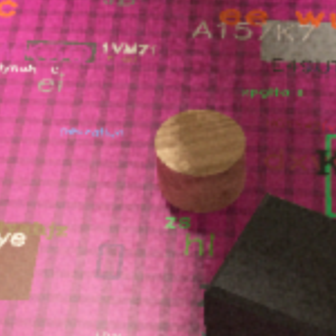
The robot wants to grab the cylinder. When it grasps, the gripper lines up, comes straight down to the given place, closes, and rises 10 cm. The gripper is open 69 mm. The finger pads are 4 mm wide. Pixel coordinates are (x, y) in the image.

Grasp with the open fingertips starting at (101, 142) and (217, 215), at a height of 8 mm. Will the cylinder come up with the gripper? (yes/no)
no
